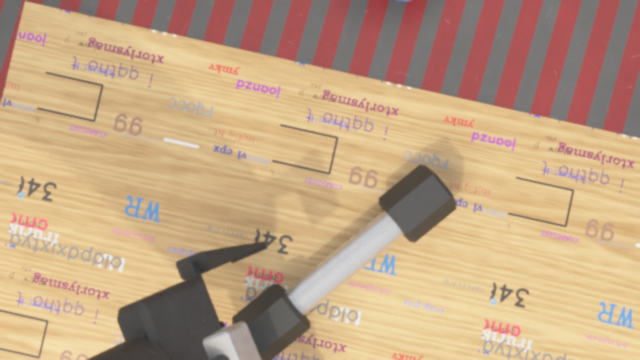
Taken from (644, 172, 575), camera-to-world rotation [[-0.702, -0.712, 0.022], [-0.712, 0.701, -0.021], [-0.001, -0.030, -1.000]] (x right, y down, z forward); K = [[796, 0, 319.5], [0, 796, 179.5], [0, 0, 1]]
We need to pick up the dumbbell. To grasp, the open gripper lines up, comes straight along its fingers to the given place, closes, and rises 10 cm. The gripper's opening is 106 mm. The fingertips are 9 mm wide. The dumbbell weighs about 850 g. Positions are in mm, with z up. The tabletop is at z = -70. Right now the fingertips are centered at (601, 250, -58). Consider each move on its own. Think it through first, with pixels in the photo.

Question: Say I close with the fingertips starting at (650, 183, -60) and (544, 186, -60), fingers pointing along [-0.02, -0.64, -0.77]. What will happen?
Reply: Open fingertips: (307, 208) and (397, 306)
Their height above the table: 10 mm
Way in: clear.
The fingers overlap it by 32 mm from their tips.
Width at the pads: 24 mm
Once gripped, the pads press on it head-on.
Weight: about 850 g
Center of mass: (344, 263)
The pads can hold that.
Answer: It's held firmly, and lifts cleanly.

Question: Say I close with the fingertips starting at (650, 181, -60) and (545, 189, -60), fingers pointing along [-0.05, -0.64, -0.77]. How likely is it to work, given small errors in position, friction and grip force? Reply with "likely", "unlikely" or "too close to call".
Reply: Open fingertips: (307, 206) and (394, 308)
Their height above the table: 10 mm
Way in: clear.
The fingers overlap it by 31 mm from their tips.
Width at the pads: 23 mm
Once gripped, the pads press on it head-on.
Weight: about 850 g
Center of mass: (344, 263)
The pads can hold that.
Answer: likely

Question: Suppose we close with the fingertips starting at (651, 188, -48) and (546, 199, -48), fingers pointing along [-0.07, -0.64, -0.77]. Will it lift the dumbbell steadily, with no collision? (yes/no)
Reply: Open fingertips: (300, 212) and (385, 318)
Their height above the table: 22 mm
Way in: clear.
The fingers overlap it by 16 mm from their tips.
Width at the pads: 23 mm
Once gripped, the pads press on it about 5° from head-on.
Weight: about 850 g
Center of mass: (344, 263)
The pads can hold that.
Answer: yes

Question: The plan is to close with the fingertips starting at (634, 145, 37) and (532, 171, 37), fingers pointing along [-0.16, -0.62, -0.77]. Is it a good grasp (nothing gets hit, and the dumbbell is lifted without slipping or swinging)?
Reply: Open fingertips: (360, 186) and (439, 322)
Their height above the table: 107 mm
Way in: clear.
Between the pads: nothing. They close 84 mm short of it.
Answer: No
